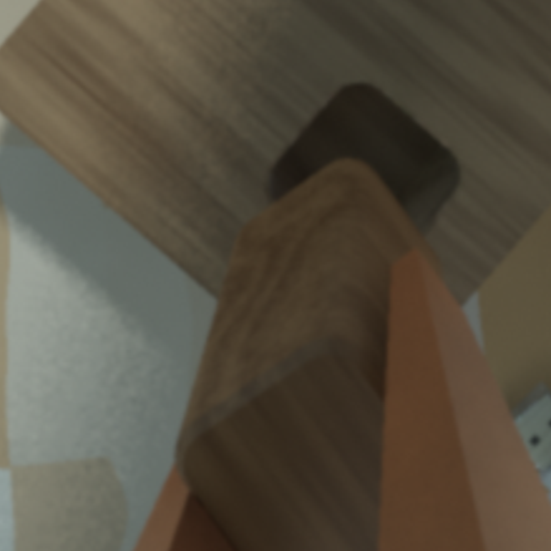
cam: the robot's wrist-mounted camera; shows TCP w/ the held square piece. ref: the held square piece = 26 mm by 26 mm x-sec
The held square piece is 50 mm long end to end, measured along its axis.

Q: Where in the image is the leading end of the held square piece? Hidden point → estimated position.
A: [338, 256]

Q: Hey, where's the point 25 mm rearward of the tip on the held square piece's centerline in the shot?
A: [329, 350]

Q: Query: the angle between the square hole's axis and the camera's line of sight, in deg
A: 21

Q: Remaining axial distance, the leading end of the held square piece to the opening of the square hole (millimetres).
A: 18 mm

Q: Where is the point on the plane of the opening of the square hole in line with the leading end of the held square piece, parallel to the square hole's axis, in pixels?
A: [338, 208]

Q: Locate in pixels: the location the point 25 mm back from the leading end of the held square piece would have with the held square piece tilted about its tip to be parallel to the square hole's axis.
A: [339, 340]

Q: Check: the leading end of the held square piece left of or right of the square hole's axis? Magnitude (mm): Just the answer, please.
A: 5 mm left

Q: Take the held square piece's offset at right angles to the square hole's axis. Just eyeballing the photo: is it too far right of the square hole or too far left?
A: It's too far left.

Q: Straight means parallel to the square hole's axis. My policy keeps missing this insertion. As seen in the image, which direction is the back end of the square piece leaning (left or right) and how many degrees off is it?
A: Left, 3 degrees

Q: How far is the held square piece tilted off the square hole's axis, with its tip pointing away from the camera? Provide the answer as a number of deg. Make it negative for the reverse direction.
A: -3

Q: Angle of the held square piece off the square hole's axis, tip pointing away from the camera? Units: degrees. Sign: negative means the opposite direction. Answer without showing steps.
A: -3

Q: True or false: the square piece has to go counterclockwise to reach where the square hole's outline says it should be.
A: True.

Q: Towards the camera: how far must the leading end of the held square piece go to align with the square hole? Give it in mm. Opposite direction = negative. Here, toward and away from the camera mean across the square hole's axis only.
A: +5

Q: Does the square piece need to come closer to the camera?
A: Yes.
